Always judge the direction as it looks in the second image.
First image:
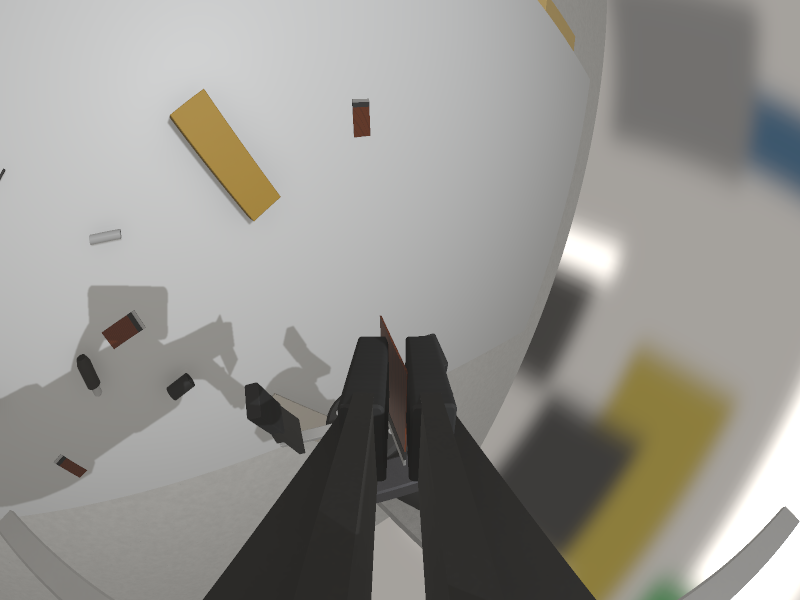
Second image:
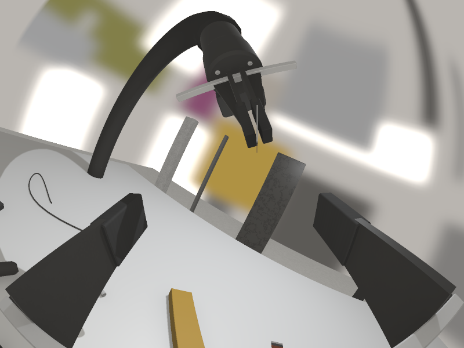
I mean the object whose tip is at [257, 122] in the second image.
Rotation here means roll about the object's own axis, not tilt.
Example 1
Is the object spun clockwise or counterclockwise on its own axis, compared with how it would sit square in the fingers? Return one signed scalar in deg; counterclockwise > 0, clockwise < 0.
-17.4
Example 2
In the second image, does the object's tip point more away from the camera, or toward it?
Toward
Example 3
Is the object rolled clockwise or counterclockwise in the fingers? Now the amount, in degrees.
Clockwise, 17.4 degrees
